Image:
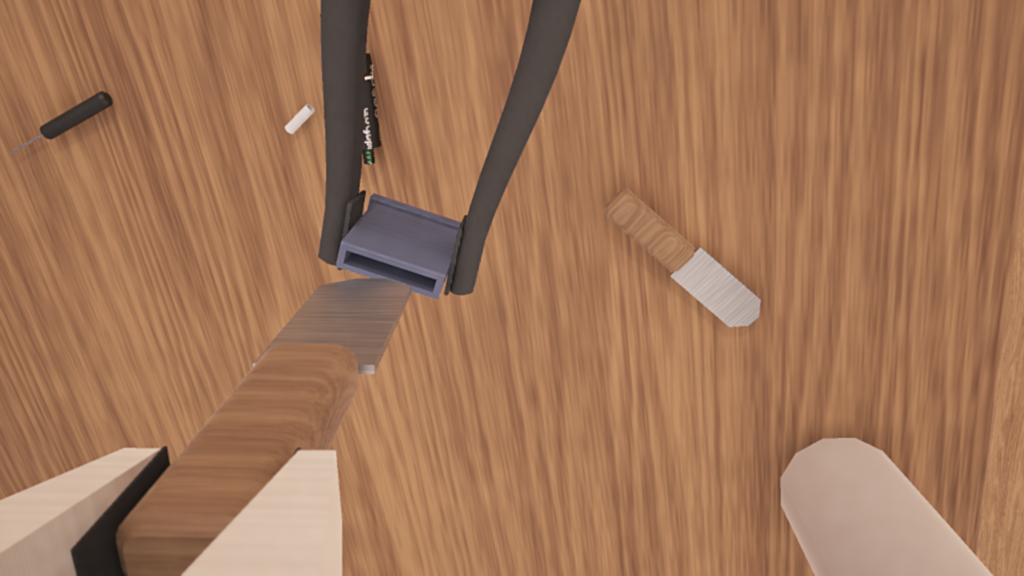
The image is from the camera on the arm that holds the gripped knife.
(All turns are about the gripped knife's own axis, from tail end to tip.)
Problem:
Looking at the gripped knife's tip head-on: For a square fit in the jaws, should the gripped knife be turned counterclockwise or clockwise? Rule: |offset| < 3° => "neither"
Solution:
neither
